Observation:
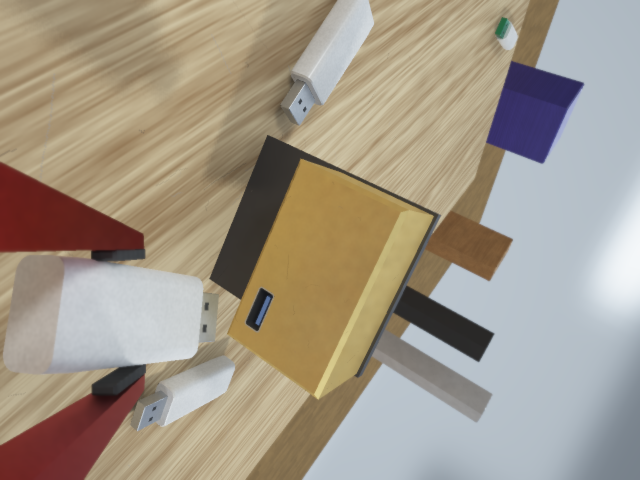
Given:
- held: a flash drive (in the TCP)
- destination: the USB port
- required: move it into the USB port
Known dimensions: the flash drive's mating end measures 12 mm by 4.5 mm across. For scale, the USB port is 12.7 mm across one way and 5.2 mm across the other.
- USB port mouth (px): (259, 309)
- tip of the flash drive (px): (209, 317)
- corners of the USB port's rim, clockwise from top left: (260, 287), (273, 295), (257, 332), (245, 323)
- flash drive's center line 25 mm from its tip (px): (146, 315)
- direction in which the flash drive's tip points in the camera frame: [0.30, 0.17, 0.94]
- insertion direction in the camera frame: [0.44, 0.01, 0.90]
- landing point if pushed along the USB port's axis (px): (261, 305)
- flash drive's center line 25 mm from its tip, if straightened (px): (132, 334)
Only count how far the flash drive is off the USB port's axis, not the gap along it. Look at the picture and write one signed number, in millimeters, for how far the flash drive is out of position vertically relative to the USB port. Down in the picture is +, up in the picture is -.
-1 mm
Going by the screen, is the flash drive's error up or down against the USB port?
The error is up on the screen.
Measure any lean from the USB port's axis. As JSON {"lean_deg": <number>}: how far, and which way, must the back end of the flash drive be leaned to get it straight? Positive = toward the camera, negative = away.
{"lean_deg": -9.9}
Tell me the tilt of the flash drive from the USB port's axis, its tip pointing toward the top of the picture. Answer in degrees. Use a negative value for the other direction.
-7.0
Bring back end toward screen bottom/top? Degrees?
Toward screen bottom, 7.0°
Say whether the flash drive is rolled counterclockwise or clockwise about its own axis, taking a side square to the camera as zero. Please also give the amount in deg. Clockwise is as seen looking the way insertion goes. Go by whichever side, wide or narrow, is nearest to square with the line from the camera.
clockwise, 1.7 deg
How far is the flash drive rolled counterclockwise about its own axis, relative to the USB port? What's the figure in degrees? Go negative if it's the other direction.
26.9
